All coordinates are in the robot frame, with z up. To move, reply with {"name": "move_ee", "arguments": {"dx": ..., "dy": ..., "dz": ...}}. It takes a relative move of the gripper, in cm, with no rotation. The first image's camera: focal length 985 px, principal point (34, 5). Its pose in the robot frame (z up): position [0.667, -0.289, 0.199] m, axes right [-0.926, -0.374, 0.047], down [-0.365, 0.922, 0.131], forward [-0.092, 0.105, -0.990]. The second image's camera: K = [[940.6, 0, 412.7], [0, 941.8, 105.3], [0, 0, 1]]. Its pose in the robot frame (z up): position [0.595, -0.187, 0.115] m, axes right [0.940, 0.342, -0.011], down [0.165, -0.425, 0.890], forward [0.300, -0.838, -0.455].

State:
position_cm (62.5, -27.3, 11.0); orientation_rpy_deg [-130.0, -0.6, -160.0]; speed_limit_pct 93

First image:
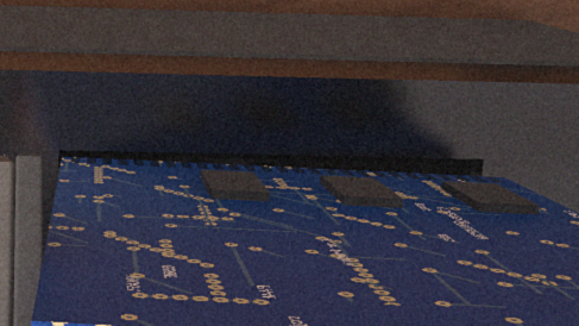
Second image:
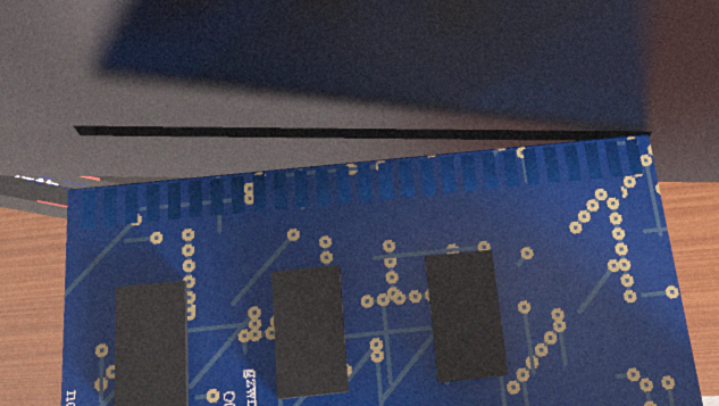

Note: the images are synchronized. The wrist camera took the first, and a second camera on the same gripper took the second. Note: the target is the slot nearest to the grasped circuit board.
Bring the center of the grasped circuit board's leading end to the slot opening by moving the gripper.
{"name": "move_ee", "arguments": {"dx": 0.0, "dy": 0.0, "dz": -0.3}}

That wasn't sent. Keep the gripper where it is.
{"name": "move_ee", "arguments": {"dx": 0.0, "dy": 0.0, "dz": 0.0}}

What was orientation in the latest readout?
[-130.0, -0.6, -160.0]
